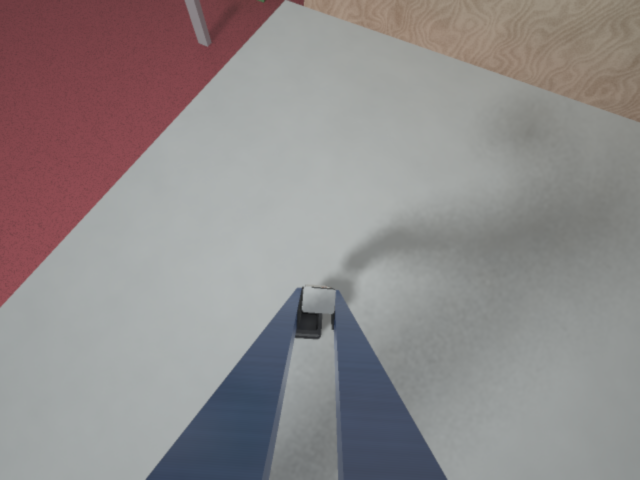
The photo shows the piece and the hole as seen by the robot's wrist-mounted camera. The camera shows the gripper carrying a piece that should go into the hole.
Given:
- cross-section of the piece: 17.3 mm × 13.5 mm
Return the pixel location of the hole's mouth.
(305, 319)
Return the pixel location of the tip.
(315, 294)
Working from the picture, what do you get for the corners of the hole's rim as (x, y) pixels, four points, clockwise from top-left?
(293, 308), (319, 309), (317, 330), (291, 329)
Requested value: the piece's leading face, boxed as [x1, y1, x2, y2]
[303, 283, 328, 304]
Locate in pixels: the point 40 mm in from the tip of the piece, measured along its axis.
(318, 298)
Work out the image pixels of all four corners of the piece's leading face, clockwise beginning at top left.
(304, 283), (328, 285), (327, 304), (303, 302)
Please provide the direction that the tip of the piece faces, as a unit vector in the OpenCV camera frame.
[-0.06, 0.12, 0.99]
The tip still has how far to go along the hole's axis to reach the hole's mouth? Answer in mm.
Can't tell exactly when looking along the axis: roughly 0 to 11 mm. A look from the side would help.
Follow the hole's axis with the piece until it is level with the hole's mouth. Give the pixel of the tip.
(315, 295)
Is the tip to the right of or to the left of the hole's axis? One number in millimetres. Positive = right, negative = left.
+6.9
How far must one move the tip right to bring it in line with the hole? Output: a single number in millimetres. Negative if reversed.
-6.9
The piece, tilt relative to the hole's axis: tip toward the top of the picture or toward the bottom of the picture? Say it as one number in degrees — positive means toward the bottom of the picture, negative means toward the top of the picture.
-15
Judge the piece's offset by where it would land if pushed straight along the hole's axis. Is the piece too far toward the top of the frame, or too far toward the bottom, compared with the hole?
Too far toward the top
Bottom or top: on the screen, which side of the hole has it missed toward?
top
